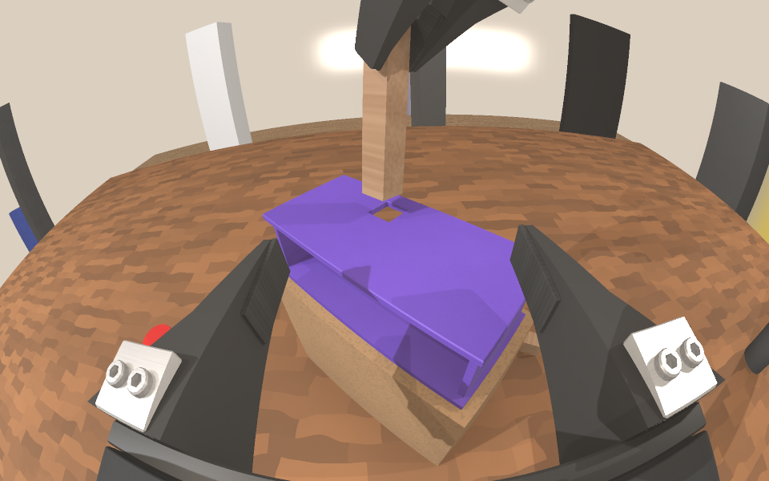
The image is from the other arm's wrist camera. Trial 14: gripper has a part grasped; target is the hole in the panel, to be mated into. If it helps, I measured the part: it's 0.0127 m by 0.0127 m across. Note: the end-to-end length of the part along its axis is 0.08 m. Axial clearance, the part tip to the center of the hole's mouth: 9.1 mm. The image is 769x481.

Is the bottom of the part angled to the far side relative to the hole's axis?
No
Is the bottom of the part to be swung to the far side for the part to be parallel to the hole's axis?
Yes
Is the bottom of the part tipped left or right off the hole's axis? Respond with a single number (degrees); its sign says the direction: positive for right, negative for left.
-5
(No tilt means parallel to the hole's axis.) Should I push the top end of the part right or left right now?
Left
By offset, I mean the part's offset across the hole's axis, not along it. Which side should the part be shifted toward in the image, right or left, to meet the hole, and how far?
Right, 2 mm
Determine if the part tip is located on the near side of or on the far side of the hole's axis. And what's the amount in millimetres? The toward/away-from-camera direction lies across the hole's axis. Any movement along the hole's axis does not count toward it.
0 mm
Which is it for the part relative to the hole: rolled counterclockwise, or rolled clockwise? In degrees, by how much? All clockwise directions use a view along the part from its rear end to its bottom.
0 degrees
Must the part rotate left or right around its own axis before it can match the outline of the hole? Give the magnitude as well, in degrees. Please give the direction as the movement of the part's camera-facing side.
0 degrees
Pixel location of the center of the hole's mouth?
(387, 210)
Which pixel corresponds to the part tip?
(382, 193)
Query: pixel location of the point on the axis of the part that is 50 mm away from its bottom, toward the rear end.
(385, 77)
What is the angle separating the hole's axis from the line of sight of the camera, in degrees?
59 degrees
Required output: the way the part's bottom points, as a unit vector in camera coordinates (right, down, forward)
[-0.03, 0.86, 0.52]
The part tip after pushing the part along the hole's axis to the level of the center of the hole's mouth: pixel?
(383, 210)
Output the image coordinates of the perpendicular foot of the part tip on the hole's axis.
(386, 193)
